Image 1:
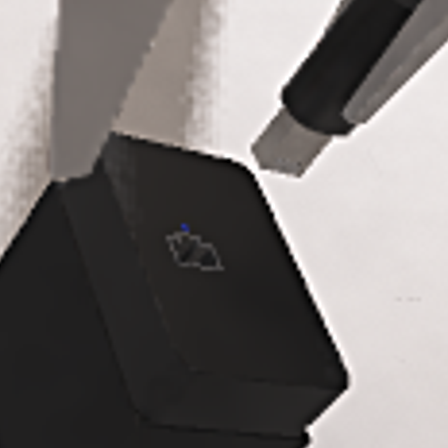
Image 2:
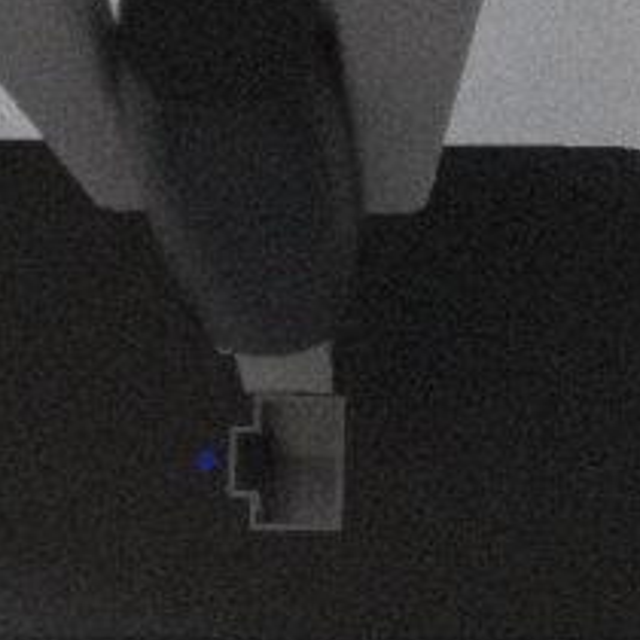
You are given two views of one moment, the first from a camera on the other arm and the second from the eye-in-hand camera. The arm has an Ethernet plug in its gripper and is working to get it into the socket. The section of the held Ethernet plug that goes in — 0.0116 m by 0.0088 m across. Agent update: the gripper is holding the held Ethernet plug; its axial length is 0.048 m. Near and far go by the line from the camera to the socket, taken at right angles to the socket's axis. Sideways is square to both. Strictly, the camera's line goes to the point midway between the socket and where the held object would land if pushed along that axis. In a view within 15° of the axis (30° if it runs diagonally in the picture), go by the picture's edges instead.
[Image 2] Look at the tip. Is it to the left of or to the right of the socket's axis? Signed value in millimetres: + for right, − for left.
2
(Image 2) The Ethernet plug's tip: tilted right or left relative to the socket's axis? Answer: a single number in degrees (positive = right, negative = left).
0
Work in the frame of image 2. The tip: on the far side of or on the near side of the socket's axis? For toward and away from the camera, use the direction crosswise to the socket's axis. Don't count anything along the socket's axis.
Near side
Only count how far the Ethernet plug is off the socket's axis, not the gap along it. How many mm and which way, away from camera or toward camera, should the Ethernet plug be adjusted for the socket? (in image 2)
1 mm away from the camera.
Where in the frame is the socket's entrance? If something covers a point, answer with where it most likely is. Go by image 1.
(194, 254)
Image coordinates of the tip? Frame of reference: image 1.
(274, 163)
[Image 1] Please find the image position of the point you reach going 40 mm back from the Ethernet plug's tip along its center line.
(386, 24)
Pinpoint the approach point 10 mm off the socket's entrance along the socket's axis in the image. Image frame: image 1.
(217, 226)
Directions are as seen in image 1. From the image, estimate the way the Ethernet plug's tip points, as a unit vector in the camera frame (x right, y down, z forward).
[-0.47, 0.61, 0.64]
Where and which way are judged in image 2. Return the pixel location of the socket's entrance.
(297, 462)
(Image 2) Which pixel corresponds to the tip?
(290, 325)
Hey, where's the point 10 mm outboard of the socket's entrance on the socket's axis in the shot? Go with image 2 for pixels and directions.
(288, 424)
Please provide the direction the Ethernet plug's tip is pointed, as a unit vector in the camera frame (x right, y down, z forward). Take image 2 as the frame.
[-0.04, 0.33, 0.94]
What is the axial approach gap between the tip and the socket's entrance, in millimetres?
33 mm
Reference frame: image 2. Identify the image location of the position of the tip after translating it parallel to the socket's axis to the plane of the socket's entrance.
(320, 465)
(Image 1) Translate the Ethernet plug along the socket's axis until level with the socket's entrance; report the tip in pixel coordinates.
(196, 260)
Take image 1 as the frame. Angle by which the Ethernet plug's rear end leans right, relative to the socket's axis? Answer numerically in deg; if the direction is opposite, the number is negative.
0
